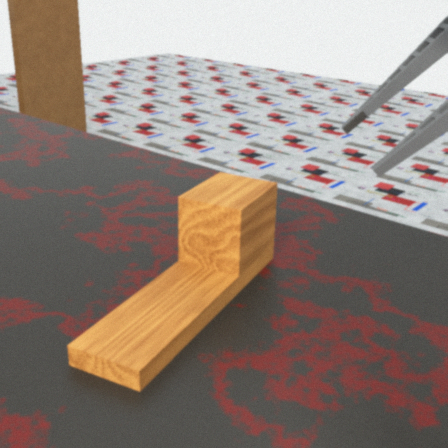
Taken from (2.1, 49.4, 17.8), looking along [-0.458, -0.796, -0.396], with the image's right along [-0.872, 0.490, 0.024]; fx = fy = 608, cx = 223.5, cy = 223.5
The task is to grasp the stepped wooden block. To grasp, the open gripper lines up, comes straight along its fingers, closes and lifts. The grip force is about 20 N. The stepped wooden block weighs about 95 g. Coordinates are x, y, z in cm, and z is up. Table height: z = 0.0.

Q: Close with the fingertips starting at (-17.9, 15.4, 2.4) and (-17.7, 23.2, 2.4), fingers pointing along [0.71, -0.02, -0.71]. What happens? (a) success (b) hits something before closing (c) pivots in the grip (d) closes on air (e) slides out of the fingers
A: e
